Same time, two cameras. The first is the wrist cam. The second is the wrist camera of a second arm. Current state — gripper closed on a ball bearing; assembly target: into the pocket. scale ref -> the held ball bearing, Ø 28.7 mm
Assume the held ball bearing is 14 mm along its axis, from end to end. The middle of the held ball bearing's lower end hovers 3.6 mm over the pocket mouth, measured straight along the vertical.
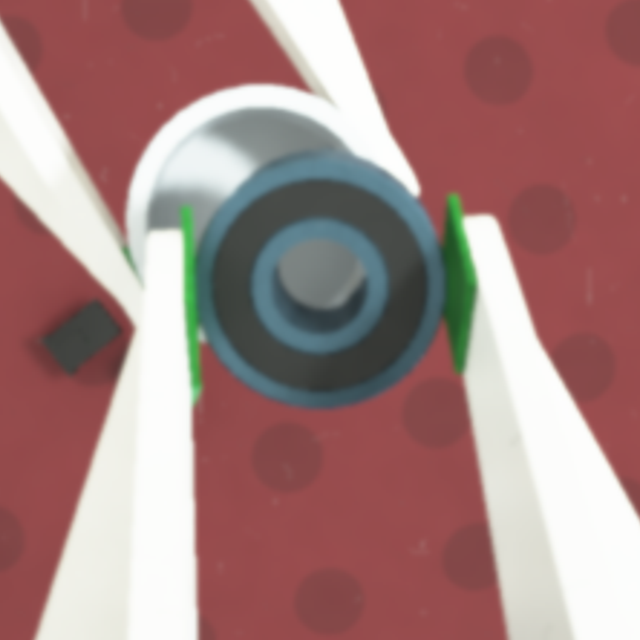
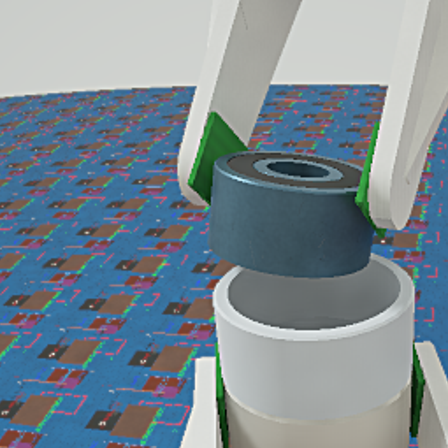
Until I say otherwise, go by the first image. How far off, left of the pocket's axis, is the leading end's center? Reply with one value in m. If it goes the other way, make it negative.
-0.0074

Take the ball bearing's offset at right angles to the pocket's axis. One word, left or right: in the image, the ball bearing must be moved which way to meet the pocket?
left

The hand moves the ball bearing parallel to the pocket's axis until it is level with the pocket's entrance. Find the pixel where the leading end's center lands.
[320, 264]

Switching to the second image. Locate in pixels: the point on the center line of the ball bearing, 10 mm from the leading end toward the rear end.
[295, 193]

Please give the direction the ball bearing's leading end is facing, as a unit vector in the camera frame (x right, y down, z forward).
[-0.11, 0.89, 0.44]

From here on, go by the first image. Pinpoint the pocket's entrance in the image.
[261, 220]

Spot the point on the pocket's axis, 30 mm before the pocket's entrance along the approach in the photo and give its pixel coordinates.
[270, 214]

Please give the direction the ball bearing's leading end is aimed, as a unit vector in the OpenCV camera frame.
[0.09, -0.15, 0.98]

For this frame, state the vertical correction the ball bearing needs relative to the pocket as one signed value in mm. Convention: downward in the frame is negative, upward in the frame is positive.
+5.6 mm

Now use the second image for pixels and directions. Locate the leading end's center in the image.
[288, 247]

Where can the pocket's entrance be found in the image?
[313, 286]

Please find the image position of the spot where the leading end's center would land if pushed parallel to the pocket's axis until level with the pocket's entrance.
[290, 266]

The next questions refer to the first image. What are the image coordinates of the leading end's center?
[322, 265]

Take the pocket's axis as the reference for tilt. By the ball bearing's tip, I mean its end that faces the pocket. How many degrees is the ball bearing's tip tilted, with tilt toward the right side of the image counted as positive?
5.9°

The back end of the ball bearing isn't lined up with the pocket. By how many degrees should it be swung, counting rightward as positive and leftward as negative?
+5.9°

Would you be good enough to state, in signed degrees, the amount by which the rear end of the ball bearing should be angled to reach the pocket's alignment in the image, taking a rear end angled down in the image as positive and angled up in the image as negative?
-9.1°

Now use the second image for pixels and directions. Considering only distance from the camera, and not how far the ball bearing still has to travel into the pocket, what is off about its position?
It is too far from the camera

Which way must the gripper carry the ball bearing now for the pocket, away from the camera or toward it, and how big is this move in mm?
Toward the camera, 8.4 mm.
